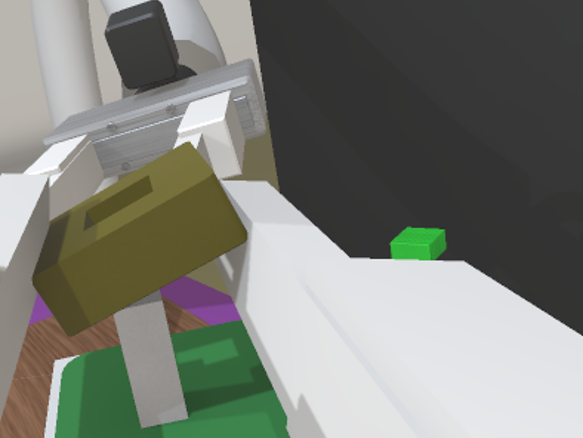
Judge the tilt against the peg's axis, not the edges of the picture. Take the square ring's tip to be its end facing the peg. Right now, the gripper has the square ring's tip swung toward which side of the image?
Right
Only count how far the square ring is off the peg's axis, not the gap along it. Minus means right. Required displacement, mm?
5 mm
